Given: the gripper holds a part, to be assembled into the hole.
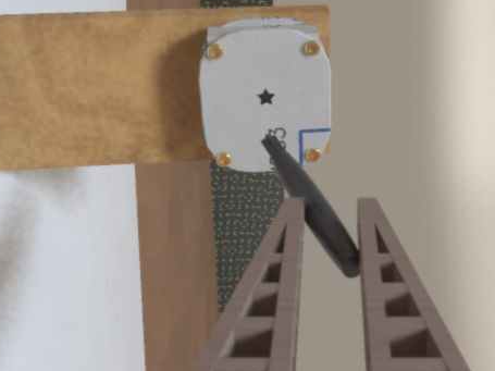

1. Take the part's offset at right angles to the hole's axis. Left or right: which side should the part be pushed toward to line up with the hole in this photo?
right
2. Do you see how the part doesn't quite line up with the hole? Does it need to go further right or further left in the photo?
It needs to go further right.
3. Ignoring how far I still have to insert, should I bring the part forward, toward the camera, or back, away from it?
I should bring it forward.
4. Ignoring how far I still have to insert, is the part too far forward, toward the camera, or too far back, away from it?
It's too far back.
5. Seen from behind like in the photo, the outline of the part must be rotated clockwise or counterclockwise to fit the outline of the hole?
clockwise
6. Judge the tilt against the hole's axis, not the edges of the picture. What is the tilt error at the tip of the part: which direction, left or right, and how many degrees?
Left, 15°
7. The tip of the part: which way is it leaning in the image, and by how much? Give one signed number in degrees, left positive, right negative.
15°
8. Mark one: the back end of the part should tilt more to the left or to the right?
left
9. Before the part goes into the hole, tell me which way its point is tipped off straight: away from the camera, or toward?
Toward
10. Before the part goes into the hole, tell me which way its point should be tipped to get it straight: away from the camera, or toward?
Away
